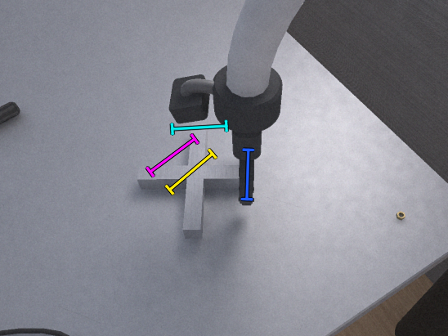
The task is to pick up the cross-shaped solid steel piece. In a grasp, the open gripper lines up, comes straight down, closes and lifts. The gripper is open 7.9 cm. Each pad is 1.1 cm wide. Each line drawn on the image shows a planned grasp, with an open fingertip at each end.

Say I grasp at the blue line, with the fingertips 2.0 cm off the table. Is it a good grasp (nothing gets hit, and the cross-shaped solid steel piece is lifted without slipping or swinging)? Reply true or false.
false
